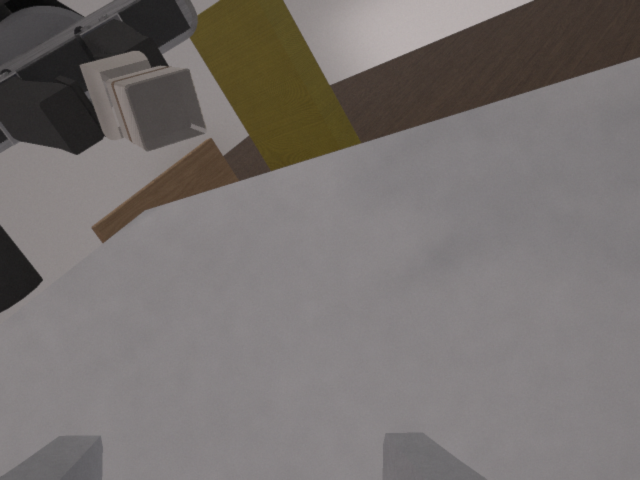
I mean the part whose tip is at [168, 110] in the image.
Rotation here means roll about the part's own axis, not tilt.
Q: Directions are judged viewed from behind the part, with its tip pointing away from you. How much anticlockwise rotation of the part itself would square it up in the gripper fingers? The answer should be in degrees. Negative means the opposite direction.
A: -15

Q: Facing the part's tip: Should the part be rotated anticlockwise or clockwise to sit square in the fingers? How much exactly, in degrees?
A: anticlockwise, 15 degrees

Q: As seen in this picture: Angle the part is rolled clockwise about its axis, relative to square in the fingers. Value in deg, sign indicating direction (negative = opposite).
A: 15
